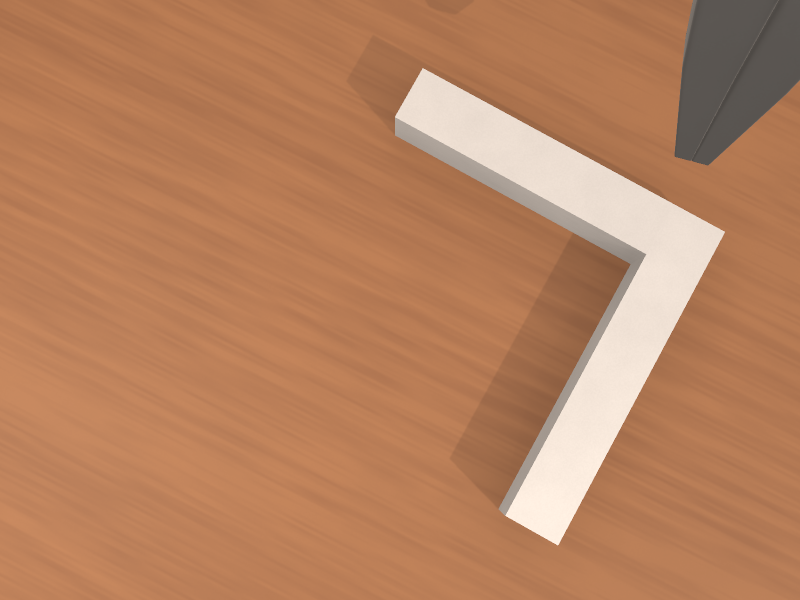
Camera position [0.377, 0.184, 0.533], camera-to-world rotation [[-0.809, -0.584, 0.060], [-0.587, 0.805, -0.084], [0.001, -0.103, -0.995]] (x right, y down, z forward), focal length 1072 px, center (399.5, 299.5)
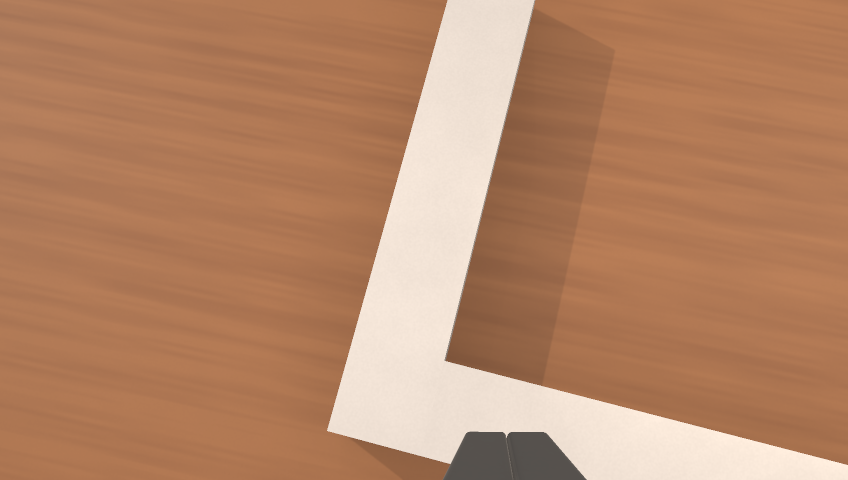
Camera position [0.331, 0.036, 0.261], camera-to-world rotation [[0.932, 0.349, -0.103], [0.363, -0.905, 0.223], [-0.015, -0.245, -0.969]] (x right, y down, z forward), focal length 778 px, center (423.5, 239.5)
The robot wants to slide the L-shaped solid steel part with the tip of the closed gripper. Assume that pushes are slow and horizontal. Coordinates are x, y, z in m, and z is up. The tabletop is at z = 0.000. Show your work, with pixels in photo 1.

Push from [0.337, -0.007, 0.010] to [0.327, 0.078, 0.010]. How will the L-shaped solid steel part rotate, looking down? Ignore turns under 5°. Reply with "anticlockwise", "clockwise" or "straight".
Center of mass: [573, 280]
Path: [689, 147] to [608, 295]
Looking along the push, its line passes 0.020 m left of the center of mass.
Pushing on the left turns it clockwise.
Answer: clockwise
